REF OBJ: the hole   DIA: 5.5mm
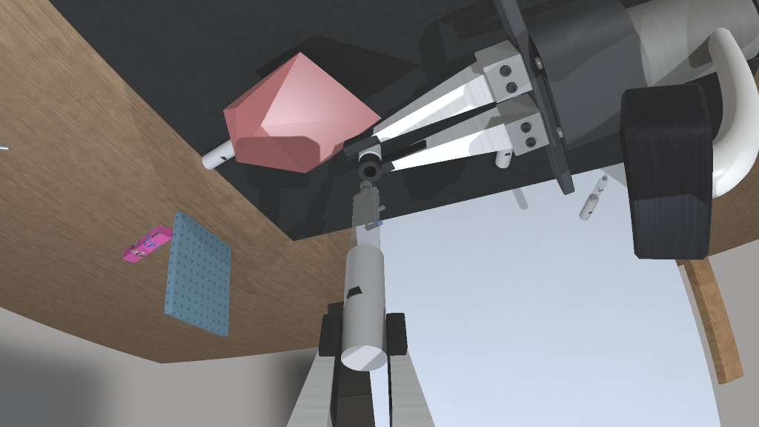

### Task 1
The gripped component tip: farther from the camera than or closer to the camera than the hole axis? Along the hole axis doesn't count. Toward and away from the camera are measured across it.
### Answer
Farther

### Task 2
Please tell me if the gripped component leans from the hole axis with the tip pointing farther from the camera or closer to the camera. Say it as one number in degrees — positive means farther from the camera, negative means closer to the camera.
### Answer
-0.7

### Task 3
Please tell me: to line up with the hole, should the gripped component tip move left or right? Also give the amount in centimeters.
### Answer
0.15 cm right

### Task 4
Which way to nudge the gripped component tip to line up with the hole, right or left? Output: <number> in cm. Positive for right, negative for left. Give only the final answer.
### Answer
0.15
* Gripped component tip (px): (366, 185)
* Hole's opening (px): (370, 171)
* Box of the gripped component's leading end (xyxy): [360, 180, 372, 189]
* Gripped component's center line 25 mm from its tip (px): (365, 220)
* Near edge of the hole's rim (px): (370, 166)
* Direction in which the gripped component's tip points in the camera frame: [-0.02, -0.59, 0.80]
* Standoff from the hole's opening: 0.84 cm
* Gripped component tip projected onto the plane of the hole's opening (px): (366, 175)
